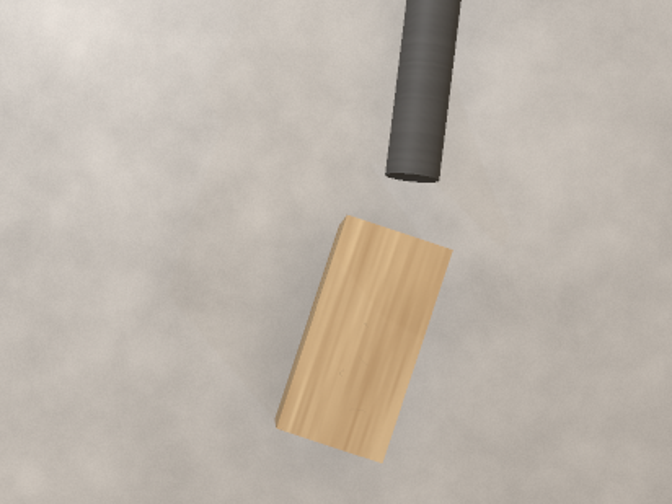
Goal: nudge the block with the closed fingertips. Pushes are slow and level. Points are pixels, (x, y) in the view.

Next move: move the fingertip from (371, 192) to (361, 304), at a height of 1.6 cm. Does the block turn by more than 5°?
No
